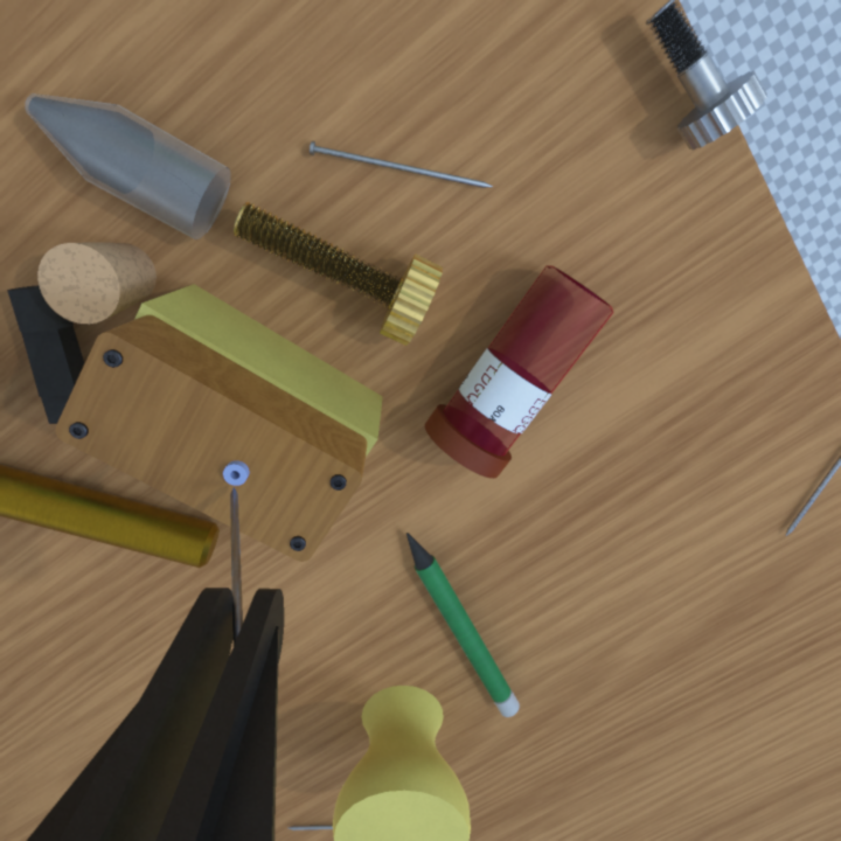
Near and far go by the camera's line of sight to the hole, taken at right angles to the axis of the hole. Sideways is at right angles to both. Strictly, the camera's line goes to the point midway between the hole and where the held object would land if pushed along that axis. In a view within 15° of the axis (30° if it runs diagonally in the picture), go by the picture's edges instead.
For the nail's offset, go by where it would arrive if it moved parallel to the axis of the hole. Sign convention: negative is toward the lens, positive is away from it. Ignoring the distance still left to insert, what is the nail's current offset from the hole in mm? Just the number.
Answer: 3

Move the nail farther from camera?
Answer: No

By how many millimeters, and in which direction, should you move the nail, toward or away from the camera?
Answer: 3 mm toward the camera

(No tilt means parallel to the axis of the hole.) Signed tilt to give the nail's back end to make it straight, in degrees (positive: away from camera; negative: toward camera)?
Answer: -2°

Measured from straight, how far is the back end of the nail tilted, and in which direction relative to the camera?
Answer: 2°, away from the camera

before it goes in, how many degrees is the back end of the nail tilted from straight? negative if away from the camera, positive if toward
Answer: -2°

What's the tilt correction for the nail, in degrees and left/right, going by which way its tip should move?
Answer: 19° right
